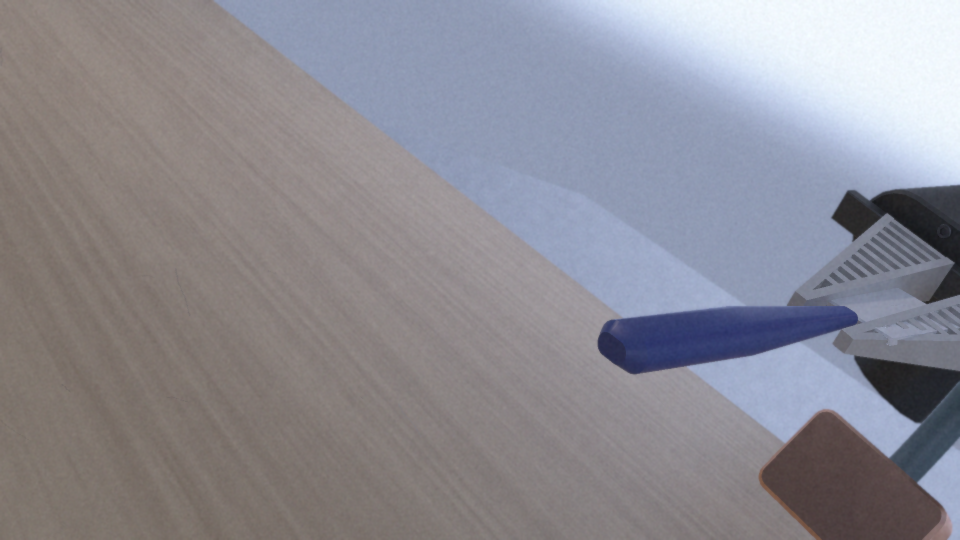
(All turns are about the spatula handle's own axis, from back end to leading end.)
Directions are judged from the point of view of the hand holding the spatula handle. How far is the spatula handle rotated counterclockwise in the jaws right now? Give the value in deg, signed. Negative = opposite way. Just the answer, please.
-9
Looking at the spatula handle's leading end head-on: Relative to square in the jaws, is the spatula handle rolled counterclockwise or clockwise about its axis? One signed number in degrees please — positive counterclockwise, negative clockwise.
9
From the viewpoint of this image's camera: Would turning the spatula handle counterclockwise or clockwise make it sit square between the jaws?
Clockwise
